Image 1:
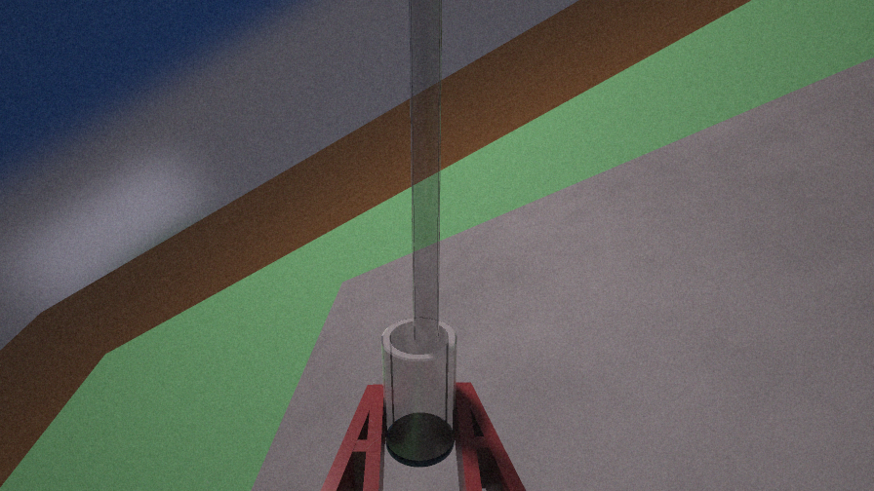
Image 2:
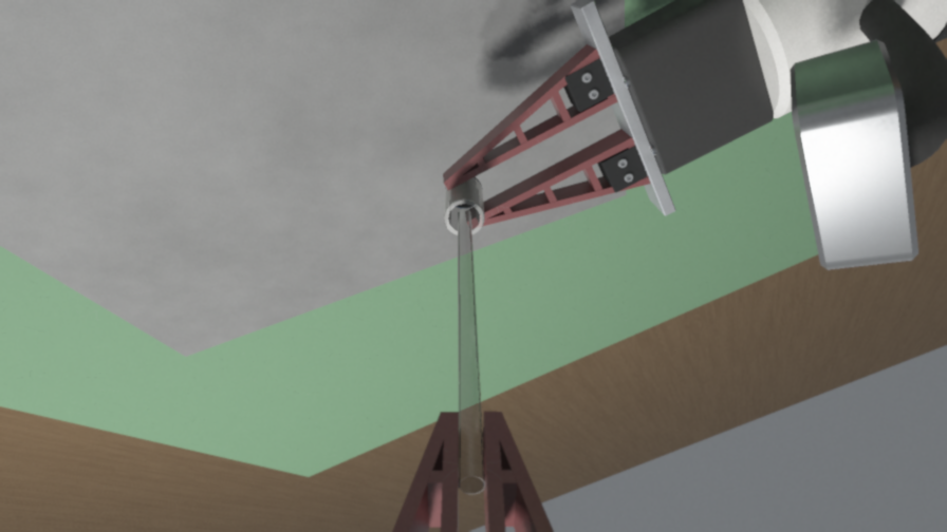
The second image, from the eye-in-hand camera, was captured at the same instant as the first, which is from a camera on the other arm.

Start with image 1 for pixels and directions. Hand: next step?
It's lined up and straight, so push it straight in.
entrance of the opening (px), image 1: (419, 336)
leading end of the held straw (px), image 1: (426, 338)
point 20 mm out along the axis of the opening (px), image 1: (418, 263)
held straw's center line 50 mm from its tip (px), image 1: (425, 133)
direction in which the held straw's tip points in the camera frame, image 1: [-0.01, 0.90, 0.43]
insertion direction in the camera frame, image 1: [-0.01, 0.91, 0.42]
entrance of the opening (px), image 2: (464, 218)
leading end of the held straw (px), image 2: (464, 214)
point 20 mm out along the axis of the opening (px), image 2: (464, 238)
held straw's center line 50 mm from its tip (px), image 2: (465, 269)
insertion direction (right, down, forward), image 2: [-0.02, -0.49, 0.87]
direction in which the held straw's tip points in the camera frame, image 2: [-0.03, -0.48, 0.88]
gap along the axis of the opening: 0.2 mm
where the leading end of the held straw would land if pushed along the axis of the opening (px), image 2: (464, 214)
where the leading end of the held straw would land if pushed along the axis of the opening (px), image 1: (426, 339)

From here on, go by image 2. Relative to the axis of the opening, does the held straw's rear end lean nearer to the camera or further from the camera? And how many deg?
0°

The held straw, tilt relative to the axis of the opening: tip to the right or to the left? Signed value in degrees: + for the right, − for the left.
0

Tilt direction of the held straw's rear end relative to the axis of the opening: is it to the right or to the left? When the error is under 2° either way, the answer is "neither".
neither

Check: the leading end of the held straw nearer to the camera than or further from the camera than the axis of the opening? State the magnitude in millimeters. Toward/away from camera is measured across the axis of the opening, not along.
nearer, 1.9 mm

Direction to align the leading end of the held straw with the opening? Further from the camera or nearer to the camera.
further
